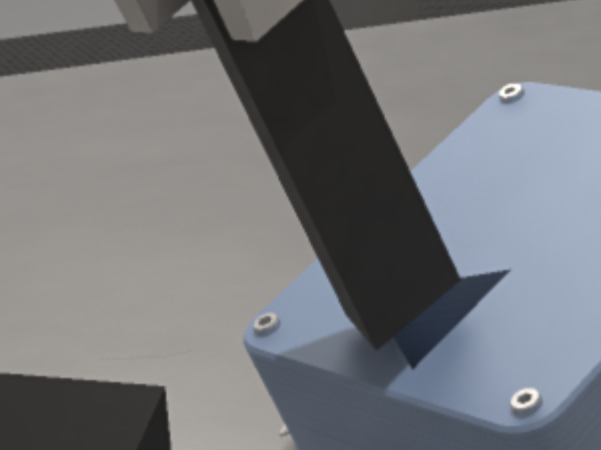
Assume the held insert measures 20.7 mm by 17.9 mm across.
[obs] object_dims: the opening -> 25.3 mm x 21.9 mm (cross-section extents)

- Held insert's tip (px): (394, 315)
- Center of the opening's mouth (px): (430, 309)
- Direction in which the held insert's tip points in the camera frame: [0.42, 0.87, 0.27]
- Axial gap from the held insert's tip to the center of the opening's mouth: 4.4 mm
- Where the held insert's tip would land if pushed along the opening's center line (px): (404, 336)

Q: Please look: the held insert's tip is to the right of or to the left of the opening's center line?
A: Left

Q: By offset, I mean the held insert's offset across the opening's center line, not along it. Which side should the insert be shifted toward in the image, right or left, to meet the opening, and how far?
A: Right, 5.5 mm

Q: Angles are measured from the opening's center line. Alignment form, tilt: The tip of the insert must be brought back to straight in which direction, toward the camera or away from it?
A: The tip must be brought back 14° away from the camera.

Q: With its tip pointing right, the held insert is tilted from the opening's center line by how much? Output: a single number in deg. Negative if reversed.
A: 1

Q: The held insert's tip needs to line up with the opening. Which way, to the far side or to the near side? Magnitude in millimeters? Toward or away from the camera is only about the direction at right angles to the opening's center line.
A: 3.8 mm to the far side

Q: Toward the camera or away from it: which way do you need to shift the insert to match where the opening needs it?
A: Away

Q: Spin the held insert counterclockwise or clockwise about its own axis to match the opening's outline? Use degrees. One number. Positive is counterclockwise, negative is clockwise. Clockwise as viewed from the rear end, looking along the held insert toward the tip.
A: -3

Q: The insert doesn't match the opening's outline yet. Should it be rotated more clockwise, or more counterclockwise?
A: It should be rotated more clockwise.
